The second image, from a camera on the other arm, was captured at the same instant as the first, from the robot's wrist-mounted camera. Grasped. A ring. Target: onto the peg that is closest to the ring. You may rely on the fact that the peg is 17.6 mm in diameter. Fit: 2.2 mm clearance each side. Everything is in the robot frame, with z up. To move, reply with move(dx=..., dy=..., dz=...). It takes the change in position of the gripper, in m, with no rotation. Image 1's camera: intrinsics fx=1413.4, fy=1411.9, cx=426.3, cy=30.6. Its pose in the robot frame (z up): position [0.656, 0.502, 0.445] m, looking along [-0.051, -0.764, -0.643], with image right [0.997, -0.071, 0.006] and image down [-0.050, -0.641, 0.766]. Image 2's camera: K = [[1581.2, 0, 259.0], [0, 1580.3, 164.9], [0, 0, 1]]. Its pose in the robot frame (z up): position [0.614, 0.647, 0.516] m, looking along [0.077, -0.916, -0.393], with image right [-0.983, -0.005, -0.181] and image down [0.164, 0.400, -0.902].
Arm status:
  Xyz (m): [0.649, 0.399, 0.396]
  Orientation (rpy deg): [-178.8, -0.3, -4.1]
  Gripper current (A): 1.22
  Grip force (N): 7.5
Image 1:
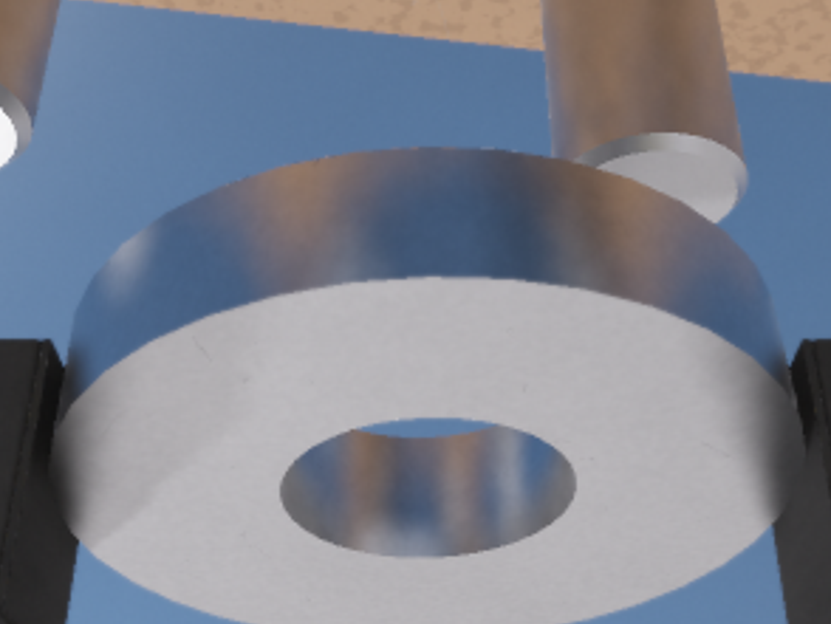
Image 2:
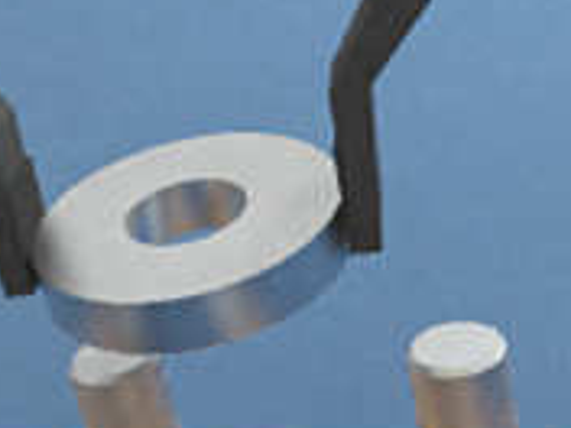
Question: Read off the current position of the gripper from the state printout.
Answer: [0.649, 0.399, 0.396]
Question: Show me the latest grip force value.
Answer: 7.5 N
